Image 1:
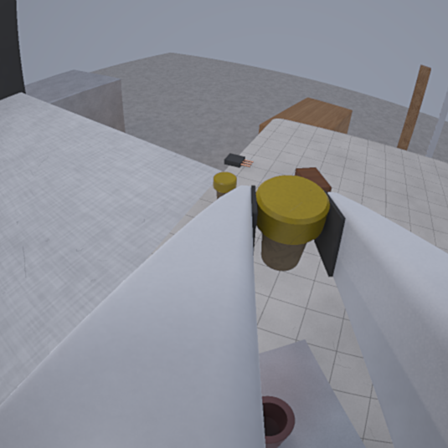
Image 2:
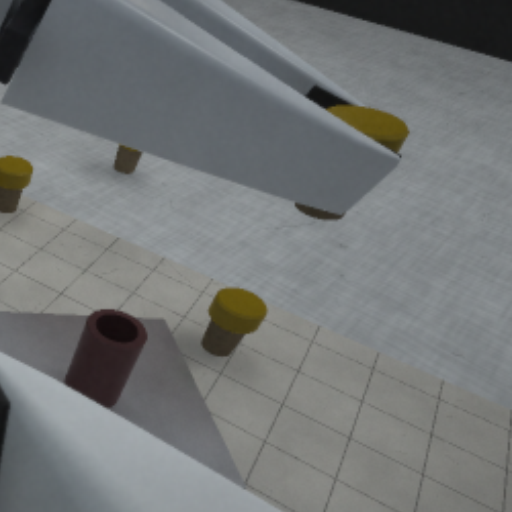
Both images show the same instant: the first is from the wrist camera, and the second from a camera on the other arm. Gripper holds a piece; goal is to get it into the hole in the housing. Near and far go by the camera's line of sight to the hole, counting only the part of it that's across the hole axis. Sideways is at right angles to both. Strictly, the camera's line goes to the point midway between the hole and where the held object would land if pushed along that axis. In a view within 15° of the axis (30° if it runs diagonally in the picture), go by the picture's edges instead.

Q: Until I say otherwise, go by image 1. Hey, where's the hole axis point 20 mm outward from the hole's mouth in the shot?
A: x=274, y=406

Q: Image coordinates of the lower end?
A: x=280, y=255

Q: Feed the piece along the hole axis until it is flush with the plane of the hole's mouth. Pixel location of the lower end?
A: x=263, y=340

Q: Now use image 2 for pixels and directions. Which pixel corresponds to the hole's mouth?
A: x=117, y=328

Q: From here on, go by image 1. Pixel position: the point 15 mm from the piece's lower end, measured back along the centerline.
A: x=287, y=223

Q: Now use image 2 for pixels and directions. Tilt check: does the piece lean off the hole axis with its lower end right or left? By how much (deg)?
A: 4° right

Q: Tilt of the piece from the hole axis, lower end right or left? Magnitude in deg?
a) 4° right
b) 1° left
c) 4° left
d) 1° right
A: a

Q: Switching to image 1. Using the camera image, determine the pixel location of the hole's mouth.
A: x=268, y=419

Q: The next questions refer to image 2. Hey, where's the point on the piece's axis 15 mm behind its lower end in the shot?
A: x=344, y=159

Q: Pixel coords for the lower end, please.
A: x=319, y=208

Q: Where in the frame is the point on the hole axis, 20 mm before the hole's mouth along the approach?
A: x=135, y=284

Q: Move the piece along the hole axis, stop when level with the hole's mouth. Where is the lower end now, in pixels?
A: x=228, y=355

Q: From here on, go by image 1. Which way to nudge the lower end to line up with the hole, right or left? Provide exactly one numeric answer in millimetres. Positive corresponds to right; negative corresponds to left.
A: 11.6

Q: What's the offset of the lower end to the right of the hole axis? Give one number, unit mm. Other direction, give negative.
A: -11.6
